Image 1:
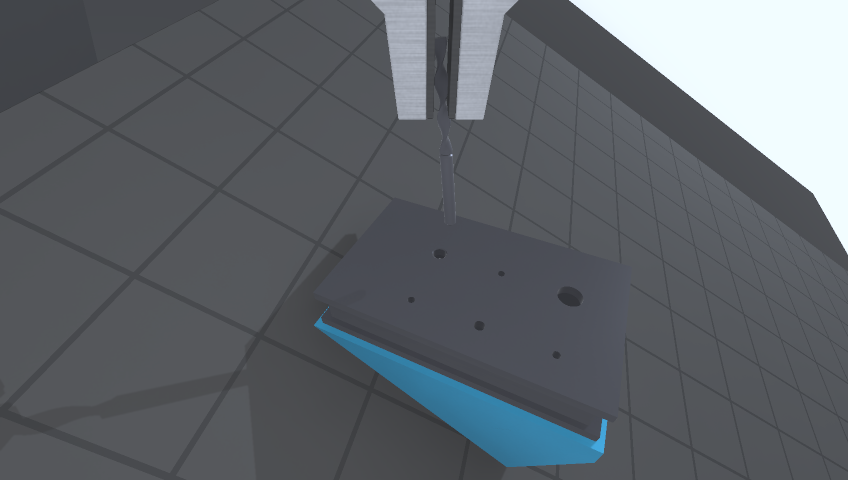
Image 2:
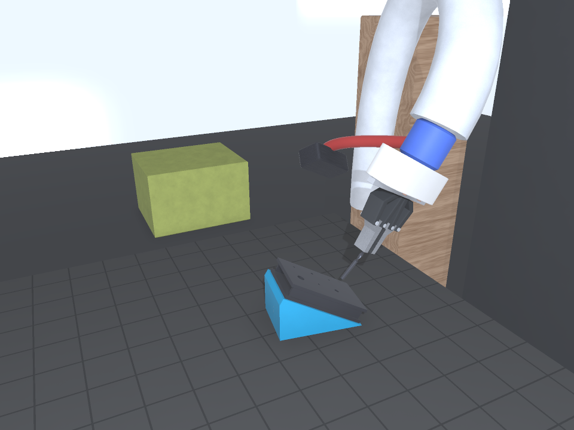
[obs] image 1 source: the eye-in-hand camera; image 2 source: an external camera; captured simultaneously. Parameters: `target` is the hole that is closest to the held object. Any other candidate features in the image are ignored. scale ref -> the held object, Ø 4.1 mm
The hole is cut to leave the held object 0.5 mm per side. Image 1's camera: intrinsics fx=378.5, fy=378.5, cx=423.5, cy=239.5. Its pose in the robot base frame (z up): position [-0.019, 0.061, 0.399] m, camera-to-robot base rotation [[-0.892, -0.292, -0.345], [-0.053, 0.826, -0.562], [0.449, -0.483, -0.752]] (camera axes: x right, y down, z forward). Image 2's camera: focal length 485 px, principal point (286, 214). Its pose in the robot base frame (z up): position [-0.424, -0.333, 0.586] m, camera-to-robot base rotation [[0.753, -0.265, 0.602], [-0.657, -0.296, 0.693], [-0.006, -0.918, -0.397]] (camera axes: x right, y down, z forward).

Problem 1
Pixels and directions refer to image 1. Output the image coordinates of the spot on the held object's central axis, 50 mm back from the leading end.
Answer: (440, 73)
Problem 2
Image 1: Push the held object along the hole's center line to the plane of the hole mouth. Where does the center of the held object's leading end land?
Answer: (448, 253)
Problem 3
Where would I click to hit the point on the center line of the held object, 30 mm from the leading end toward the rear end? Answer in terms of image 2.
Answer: (358, 258)
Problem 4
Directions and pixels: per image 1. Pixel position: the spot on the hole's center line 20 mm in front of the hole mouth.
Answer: (441, 212)
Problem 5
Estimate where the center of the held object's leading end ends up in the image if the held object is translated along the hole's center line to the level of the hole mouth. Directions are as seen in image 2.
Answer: (334, 290)
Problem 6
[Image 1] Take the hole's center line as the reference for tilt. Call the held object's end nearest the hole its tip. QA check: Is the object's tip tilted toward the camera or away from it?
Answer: The tip is tilted 5° toward the camera.
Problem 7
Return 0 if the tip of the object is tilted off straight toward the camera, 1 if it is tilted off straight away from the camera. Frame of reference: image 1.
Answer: 0
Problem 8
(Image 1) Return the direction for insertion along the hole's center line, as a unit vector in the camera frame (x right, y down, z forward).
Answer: [0.00, 0.72, 0.69]
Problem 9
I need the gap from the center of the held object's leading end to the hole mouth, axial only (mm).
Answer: 15.9 mm
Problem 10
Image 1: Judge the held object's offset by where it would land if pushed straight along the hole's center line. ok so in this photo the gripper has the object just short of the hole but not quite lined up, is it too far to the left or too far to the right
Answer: too far to the right
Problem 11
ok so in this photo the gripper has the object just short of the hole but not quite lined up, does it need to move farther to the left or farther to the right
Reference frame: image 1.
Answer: farther to the left
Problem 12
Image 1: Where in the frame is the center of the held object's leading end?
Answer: (450, 222)
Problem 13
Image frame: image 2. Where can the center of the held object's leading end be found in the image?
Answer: (341, 278)
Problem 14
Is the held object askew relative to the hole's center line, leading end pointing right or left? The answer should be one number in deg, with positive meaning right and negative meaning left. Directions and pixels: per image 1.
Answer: 6
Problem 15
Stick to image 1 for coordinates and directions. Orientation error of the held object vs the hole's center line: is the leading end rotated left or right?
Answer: Right
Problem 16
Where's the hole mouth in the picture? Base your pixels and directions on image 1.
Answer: (439, 253)
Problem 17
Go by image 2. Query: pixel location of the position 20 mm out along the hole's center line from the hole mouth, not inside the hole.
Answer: (345, 276)
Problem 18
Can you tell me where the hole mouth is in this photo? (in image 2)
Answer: (336, 290)
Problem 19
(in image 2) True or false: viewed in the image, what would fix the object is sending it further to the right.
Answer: True
